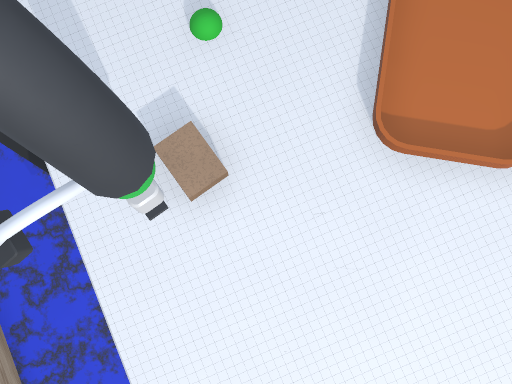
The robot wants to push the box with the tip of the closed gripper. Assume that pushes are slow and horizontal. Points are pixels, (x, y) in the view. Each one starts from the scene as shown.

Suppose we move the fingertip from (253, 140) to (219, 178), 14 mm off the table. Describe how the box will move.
It slides, and turns clockwise by about 20° (seen from above).

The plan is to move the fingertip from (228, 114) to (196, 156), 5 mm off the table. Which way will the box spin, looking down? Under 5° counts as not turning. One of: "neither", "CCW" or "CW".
neither

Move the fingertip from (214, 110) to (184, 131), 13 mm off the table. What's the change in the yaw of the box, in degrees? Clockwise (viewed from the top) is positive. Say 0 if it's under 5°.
-19

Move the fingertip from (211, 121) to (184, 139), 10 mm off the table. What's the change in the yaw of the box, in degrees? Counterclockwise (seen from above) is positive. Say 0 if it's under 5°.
23

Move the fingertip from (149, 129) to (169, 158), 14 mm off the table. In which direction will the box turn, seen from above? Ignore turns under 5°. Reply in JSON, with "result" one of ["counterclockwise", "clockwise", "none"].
{"result": "counterclockwise"}
